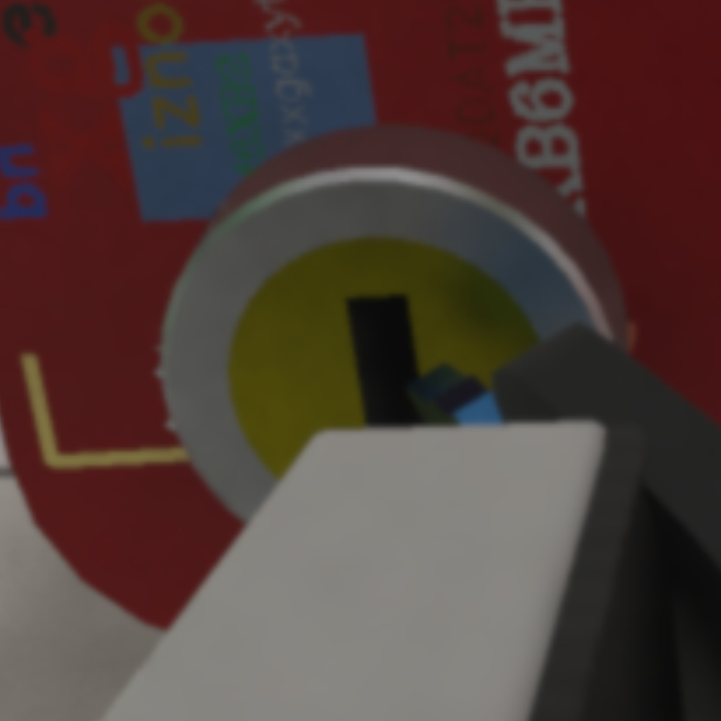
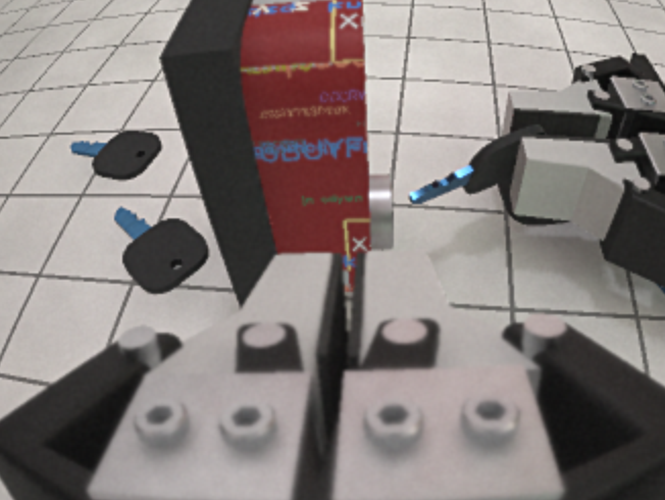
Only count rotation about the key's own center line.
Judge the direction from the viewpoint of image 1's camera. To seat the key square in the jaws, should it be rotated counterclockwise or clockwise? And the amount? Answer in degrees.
Clockwise, 19°

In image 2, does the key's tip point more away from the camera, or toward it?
Toward

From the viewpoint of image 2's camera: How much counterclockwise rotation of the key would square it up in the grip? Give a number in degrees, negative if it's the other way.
19

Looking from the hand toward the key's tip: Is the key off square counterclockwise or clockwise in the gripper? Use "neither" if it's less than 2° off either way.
Counterclockwise
